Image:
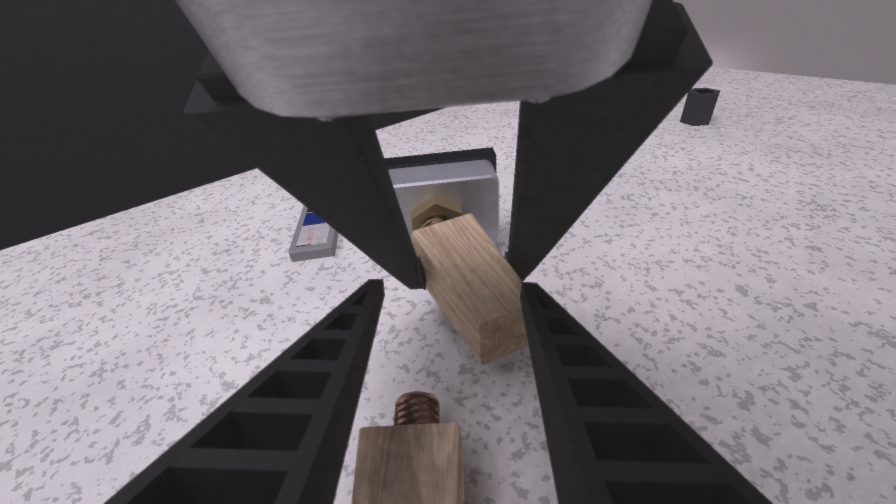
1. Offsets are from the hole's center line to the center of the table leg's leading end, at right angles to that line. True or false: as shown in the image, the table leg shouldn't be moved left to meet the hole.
True
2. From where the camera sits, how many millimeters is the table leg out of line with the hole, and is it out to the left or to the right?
3 mm, to the left
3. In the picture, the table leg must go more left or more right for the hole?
More right
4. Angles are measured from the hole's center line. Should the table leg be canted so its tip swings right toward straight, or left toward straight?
Right
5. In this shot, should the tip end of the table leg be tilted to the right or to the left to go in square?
It should be tilted to the right.
